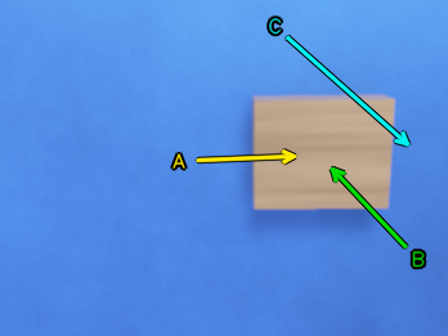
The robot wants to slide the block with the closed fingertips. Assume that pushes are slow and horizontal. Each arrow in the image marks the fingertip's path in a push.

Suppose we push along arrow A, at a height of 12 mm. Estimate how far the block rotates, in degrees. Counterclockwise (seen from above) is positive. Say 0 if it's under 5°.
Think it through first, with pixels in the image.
The push goes from [198, 160] to [294, 156].
In the image, it goes mostly right.
The center of mass is at [319, 151].
The push's line passes through the center of mass.
Pushing right, through the center of mass, slides it with almost no turn.
Answer: 0
